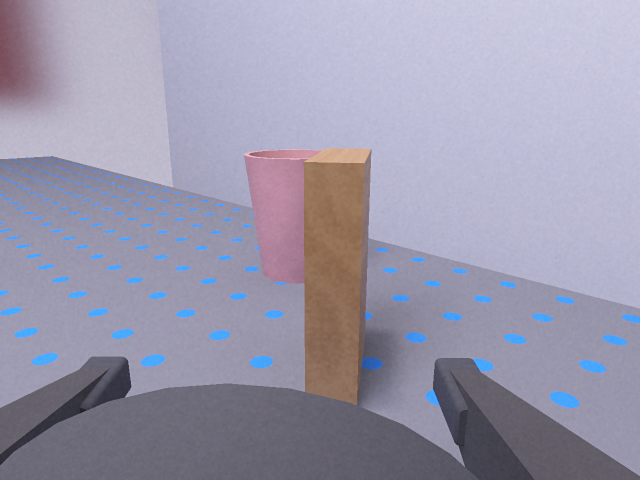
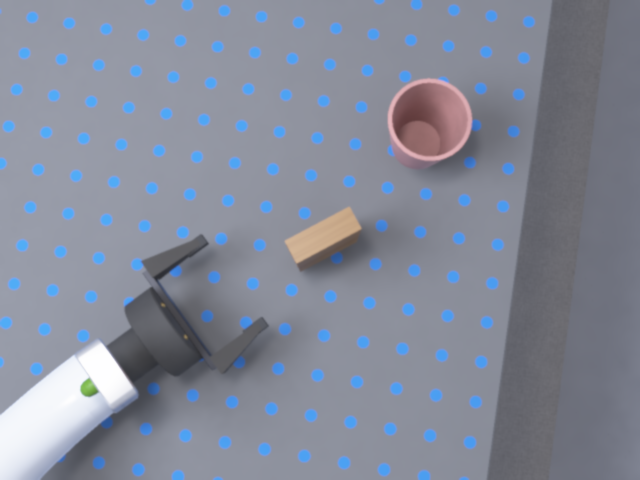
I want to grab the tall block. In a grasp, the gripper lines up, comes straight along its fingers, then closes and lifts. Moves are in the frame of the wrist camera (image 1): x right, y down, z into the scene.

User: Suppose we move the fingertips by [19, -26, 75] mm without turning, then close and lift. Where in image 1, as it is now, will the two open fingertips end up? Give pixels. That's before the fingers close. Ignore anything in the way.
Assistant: [246, 261] and [433, 262]

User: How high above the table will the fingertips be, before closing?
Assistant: 55 mm

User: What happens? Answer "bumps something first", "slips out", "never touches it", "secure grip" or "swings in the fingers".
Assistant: secure grip

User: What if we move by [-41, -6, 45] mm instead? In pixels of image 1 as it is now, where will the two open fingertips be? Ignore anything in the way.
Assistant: [71, 320] and [291, 321]

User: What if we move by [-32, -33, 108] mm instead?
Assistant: [156, 245] and [316, 246]
